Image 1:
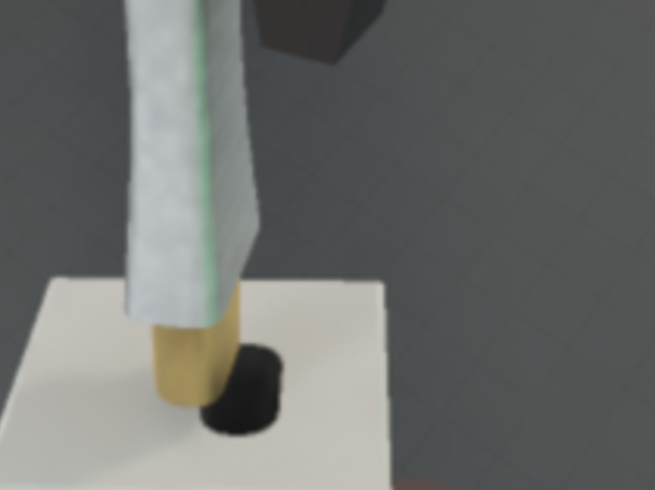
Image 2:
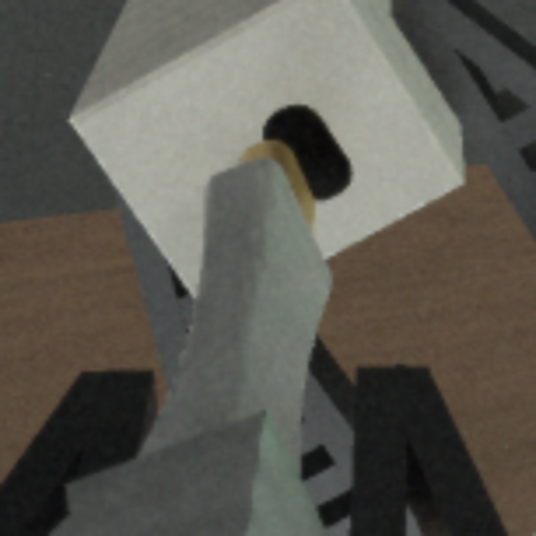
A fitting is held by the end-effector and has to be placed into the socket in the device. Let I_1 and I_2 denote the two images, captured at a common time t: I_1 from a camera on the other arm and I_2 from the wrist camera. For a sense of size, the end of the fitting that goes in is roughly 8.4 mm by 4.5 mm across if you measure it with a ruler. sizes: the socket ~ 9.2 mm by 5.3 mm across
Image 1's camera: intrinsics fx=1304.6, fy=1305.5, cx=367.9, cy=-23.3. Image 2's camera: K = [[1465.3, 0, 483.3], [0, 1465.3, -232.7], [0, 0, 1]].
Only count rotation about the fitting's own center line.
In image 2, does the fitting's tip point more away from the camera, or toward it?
away

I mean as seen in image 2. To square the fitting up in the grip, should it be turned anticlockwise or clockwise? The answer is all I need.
clockwise

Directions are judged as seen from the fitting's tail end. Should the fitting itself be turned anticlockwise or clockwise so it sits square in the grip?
clockwise

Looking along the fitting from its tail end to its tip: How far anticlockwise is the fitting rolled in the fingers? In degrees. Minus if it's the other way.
22
